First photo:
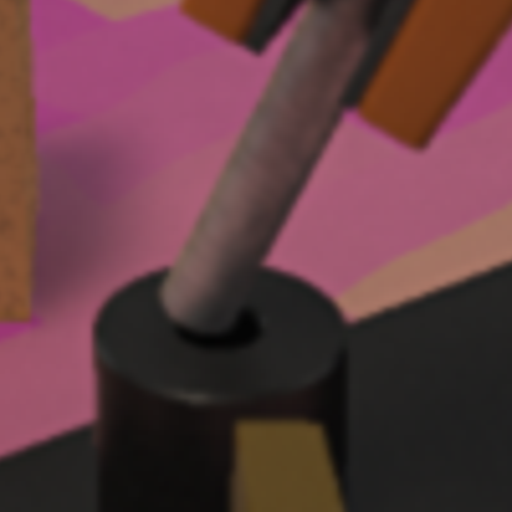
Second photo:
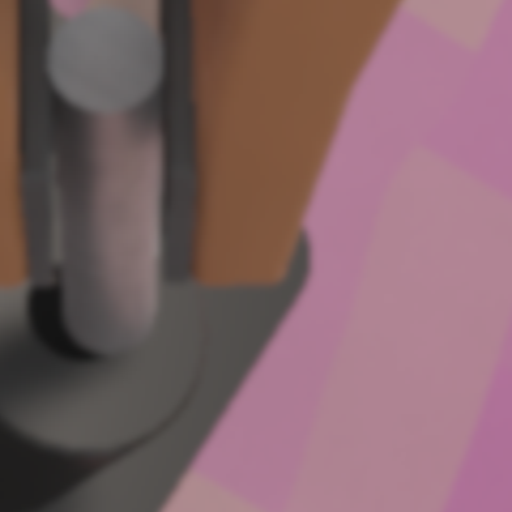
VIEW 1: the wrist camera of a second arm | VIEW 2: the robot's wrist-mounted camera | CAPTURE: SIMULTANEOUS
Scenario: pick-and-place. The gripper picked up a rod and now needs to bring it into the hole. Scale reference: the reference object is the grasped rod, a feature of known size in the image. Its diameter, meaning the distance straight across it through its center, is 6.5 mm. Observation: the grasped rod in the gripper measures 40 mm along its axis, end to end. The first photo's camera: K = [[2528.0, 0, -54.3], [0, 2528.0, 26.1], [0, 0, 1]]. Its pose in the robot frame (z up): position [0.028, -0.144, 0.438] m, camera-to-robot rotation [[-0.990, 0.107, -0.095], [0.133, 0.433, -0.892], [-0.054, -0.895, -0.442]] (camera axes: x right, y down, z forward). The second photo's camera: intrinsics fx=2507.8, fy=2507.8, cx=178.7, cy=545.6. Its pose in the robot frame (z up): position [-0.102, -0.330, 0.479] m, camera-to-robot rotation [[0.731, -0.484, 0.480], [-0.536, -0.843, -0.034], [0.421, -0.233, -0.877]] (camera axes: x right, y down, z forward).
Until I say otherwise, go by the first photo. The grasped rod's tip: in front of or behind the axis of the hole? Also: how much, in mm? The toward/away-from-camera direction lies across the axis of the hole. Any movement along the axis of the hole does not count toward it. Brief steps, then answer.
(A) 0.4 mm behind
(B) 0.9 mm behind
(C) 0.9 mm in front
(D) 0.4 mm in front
The first photo: tip at [197, 304], hole at [220, 325]
The second photo: tip at [109, 311], hole at [75, 311]
Let g be the gap along the axis, d the offset away from the first photo's camera, and s the offset to the right in the first photo
s ≈ -1.8 mm
In the first photo it looks 1.7 mm out along the axis: 0.84 g + 0.55 d = 1.7
In the second photo it looks 1.5 mm across the axis (down is positive): 0.94 d - 0.35 s = 1.5
Solving: g = 1.4 mm, d = 0.9 mm
So: B
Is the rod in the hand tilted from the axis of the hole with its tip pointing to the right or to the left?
Left
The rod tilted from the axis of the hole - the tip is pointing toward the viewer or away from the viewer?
Away
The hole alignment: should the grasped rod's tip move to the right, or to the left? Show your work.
Tip at [197, 304], hole at [220, 325]
Gap along the axis ≈ 1.4 mm
Pushed straight in, it lands at [198, 318]
Its miss has a component of 22.0 px to the left
Scale that way ≈ 12.06 px/mm
Offset = 22.0 / 12.06 = 1.8 mm
So: Right
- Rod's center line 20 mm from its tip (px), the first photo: [289, 129]
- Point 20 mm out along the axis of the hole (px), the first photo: [218, 113]
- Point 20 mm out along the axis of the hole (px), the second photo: [194, 214]
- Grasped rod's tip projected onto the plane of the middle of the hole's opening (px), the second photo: [101, 317]
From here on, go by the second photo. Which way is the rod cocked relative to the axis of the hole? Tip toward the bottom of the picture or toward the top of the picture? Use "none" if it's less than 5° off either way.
none
